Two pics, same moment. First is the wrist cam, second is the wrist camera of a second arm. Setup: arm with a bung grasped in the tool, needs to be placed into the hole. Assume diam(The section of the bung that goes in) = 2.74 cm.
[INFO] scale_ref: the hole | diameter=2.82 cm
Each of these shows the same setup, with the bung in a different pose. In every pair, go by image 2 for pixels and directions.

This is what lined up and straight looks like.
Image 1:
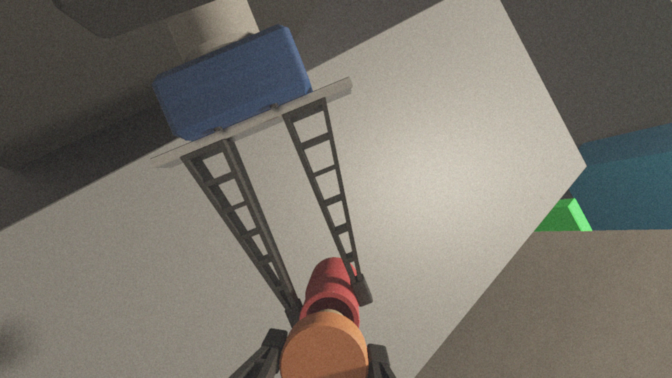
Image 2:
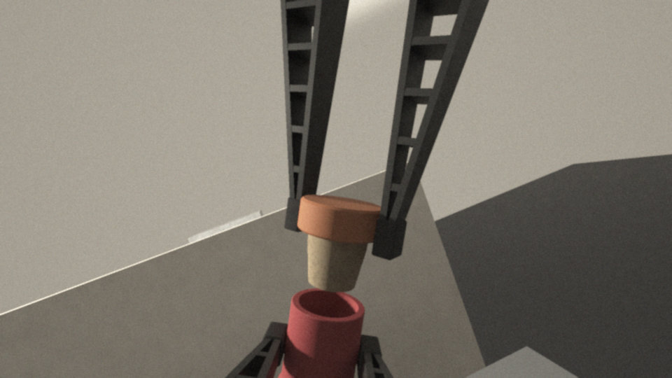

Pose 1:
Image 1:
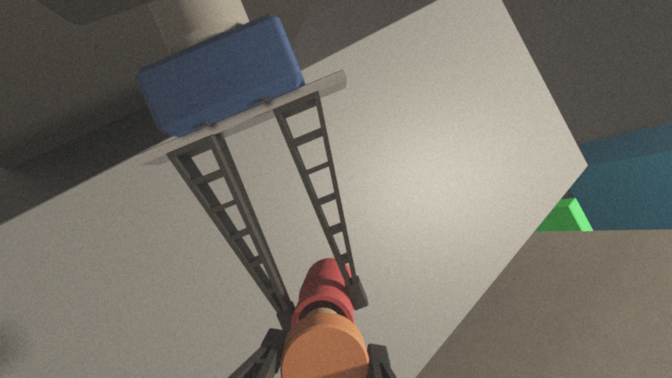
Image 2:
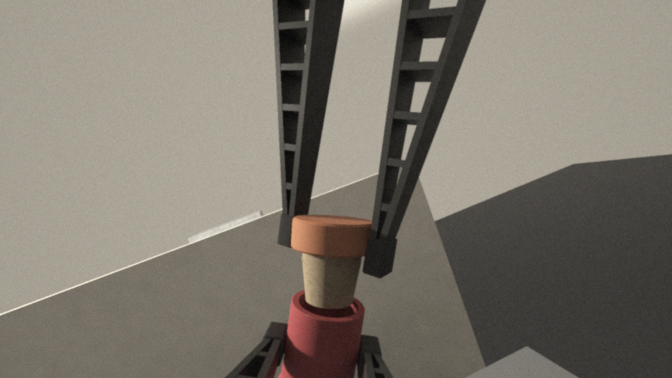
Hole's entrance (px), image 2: [328, 303]
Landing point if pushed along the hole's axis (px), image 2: [328, 302]

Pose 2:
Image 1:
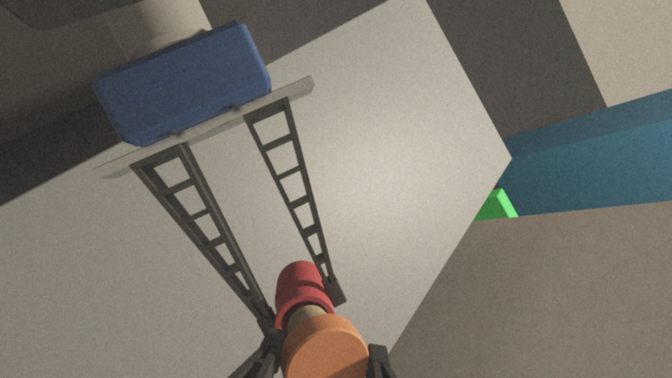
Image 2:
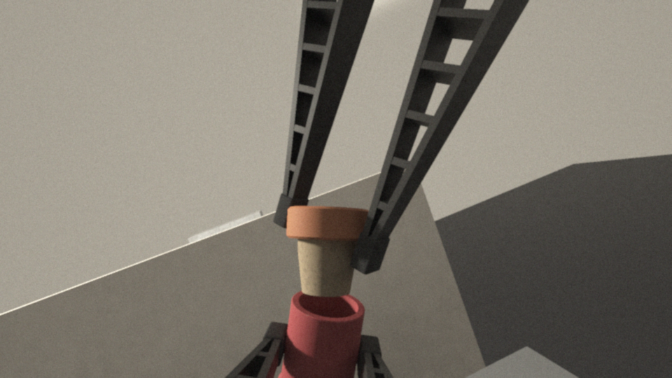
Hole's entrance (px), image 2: [328, 303]
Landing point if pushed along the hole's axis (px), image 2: [324, 305]

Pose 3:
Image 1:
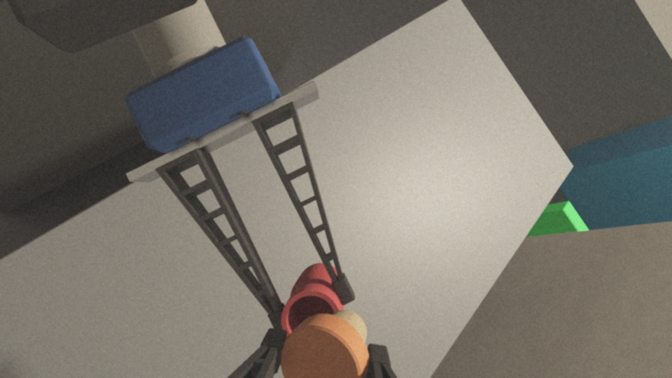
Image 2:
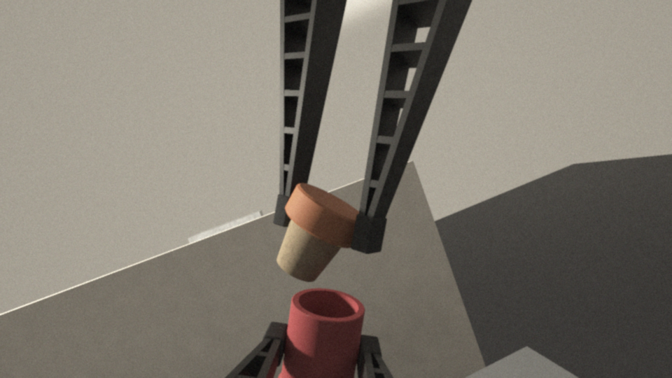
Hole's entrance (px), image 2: [328, 303]
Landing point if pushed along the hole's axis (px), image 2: [293, 289]
